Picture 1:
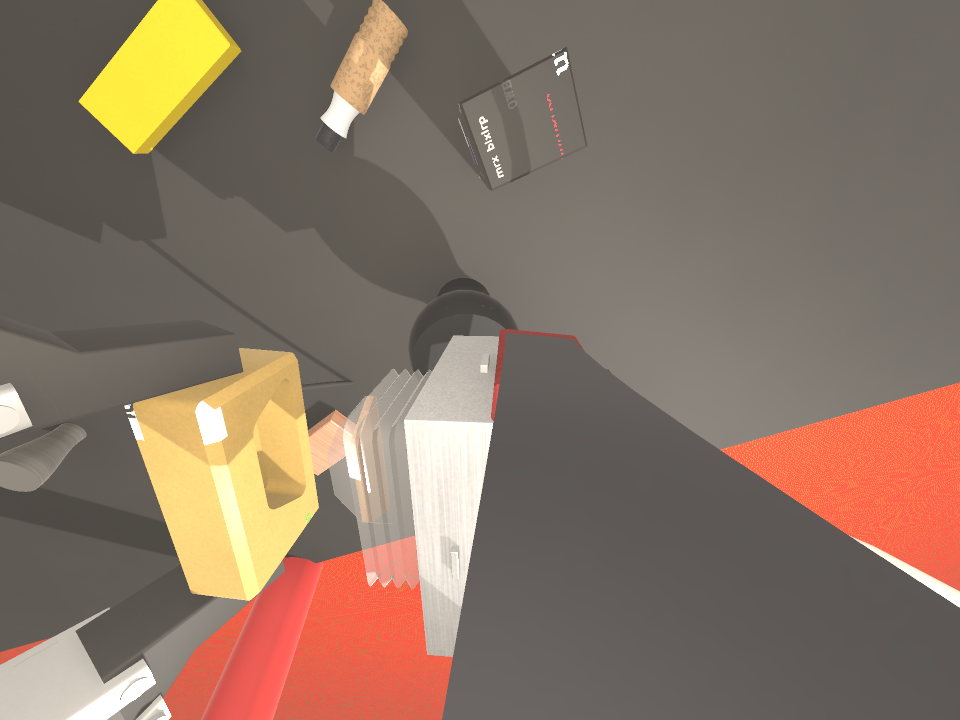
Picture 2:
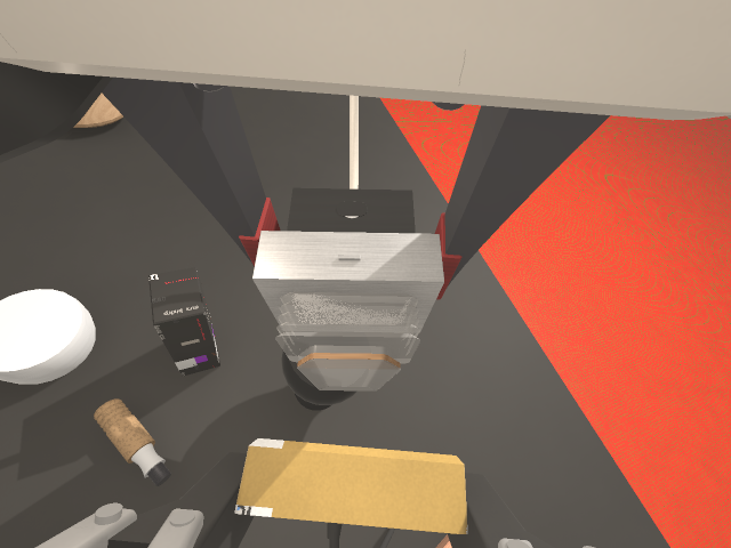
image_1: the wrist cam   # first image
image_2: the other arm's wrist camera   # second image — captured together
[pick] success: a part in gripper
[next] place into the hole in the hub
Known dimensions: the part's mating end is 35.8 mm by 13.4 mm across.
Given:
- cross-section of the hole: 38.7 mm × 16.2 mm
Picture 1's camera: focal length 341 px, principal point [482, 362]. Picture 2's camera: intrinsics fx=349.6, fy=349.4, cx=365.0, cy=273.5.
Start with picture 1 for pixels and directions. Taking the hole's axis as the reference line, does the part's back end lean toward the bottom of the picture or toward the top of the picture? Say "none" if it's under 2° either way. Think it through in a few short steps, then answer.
Tip at [337, 467]
30 mm back along its center line: [452, 472]
If it were straight, that would be at [452, 479]
The difference has a component of 6.2 px toward the top of the picture
At about 4.17 px/mm, that's 6.2 / 4.17 = 1.5 mm
Its back end leans asin(1.5 / 30) = 3° that way, so its tip points toward the bottom of the picture
Answer: up
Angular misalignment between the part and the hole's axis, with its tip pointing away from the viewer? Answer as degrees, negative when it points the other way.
+3
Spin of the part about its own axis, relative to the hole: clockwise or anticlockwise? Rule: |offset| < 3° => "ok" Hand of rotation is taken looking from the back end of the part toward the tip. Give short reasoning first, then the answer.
Across its tip, its midline runs from [331, 436] to [342, 495]
Matched to the hole, that would run from [331, 436] to [343, 495]
So it's rolled about 0°
Answer: ok
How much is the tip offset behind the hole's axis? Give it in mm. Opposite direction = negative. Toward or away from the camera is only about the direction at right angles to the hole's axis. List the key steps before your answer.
Picture 1: tip at [337, 467], hole at [281, 453]
Picture 2: tip at [347, 388], hole at [342, 447]
Let g be the gap along the axis, d the offset away from picture 1's camera, and s the offset downward in picture 1
s ≈ 2.1 mm
In picture 1 it looks 13.4 mm out along the axis: 0.86 g + 0.52 d - 0.01 s = 13.4
In picture 2 it looks 0.0 mm across the axis (right is positive): 0.67 d + 0.74 s = 0.0
Solving: g = 17.0 mm, d = -2.3 mm
Answer: -2.3
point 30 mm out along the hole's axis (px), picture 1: [390, 464]
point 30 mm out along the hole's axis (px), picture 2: [351, 352]
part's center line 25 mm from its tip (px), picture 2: [350, 316]
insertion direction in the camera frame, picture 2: [-0.08, 0.88, -0.47]
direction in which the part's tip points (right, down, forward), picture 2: [-0.01, 0.88, -0.47]
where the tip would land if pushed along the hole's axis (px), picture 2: [342, 447]
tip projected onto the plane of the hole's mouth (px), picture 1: [273, 460]
